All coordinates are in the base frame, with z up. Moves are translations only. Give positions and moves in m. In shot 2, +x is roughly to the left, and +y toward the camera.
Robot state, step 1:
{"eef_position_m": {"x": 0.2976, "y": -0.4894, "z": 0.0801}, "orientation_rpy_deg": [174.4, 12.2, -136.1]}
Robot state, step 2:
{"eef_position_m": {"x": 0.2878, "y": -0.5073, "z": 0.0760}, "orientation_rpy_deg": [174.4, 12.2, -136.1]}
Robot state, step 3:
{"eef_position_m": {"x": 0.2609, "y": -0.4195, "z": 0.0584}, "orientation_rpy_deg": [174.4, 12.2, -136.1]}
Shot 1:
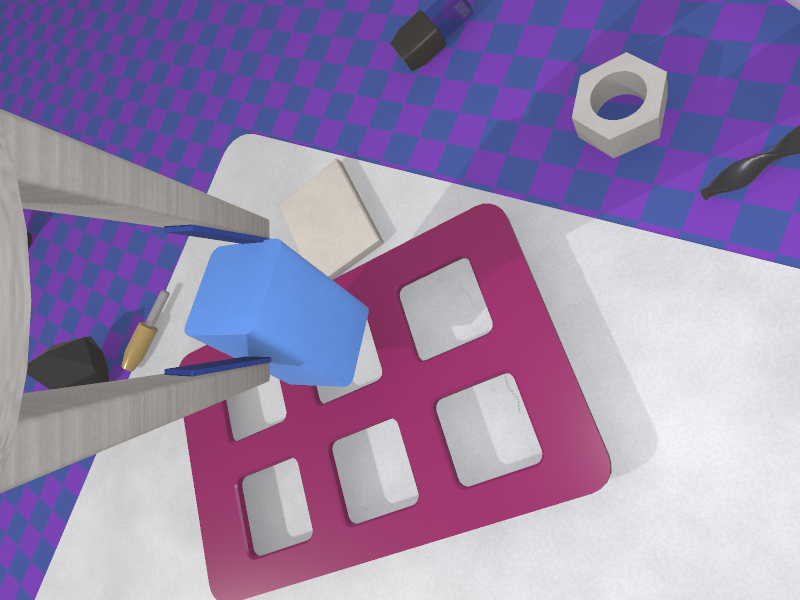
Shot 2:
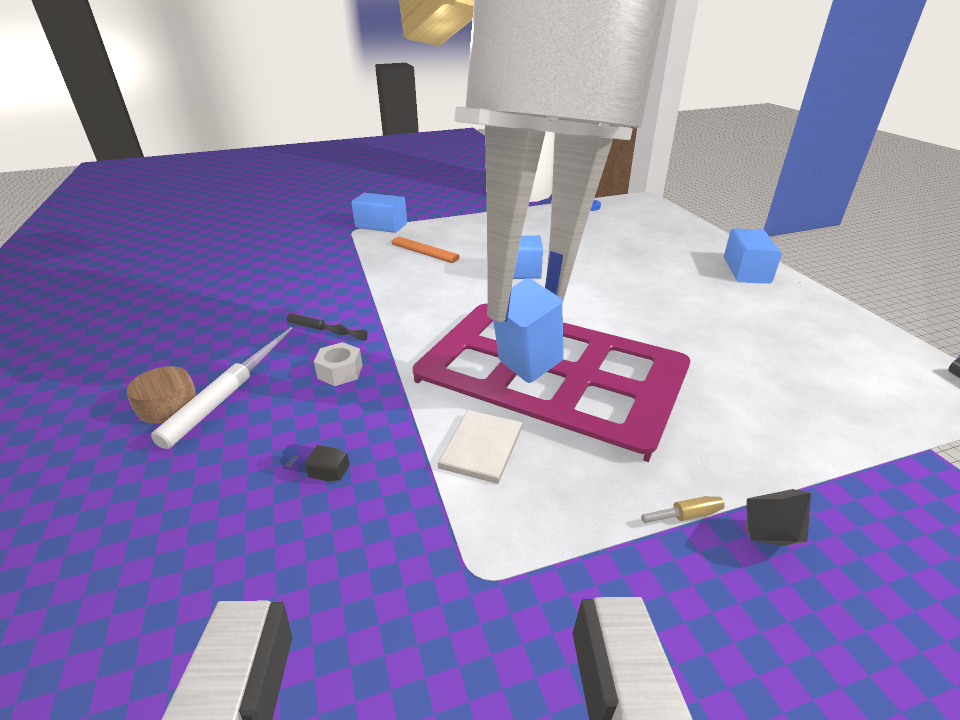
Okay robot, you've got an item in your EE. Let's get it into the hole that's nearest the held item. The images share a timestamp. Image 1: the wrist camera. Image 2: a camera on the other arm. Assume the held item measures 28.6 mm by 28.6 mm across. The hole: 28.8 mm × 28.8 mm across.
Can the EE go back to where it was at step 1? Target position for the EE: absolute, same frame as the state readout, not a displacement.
{"x": 0.2976, "y": -0.4894, "z": 0.0801}
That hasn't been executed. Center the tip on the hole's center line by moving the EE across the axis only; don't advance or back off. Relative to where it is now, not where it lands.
{"x": -0.0040, "y": 0.0018, "z": 0.0000}
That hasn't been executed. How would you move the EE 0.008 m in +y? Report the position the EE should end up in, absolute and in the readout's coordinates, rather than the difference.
{"x": 0.2609, "y": -0.4115, "z": 0.0584}
